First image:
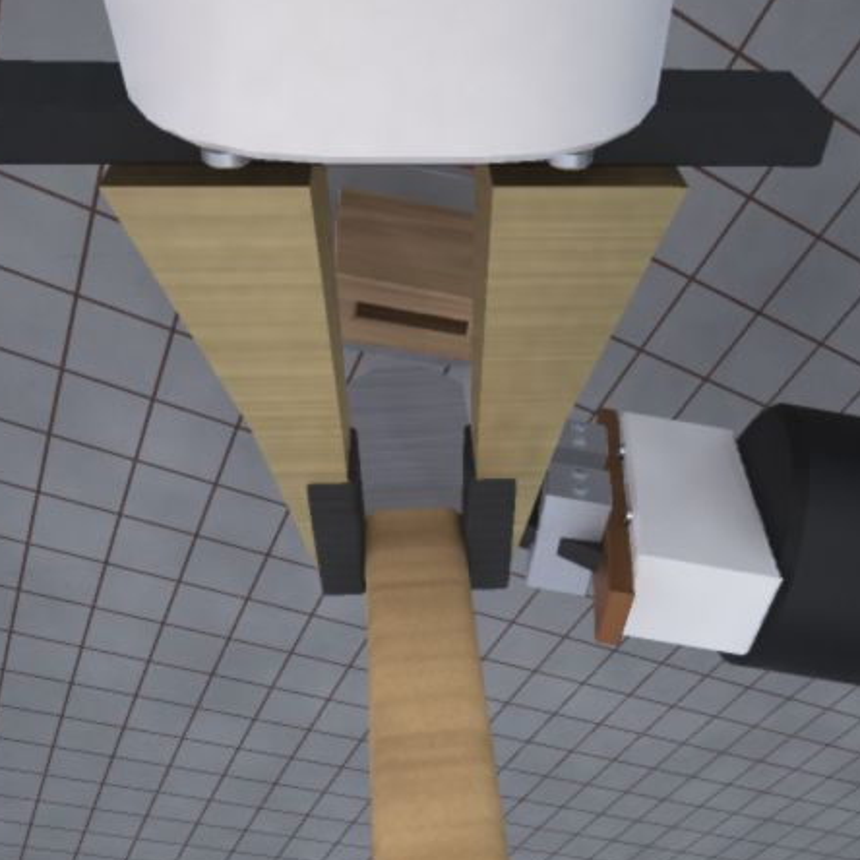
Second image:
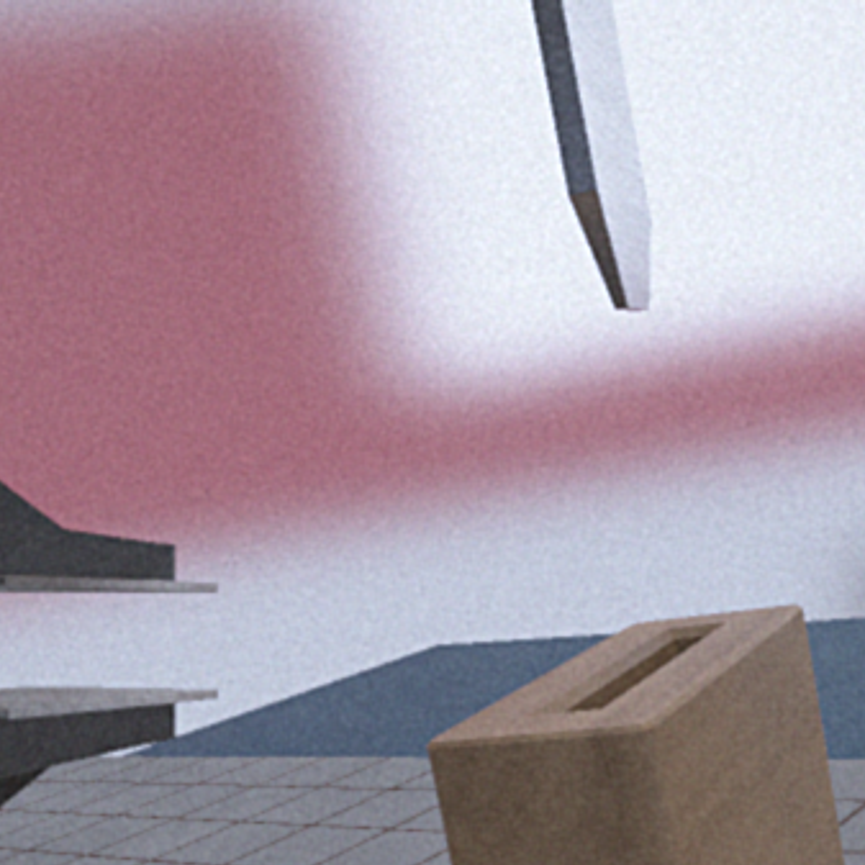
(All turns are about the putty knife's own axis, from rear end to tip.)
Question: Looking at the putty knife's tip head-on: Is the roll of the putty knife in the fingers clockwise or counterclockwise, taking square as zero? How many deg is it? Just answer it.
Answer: 0 degrees
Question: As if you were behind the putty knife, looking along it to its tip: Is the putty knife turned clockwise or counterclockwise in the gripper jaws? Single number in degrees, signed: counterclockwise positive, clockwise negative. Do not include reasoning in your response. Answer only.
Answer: 0
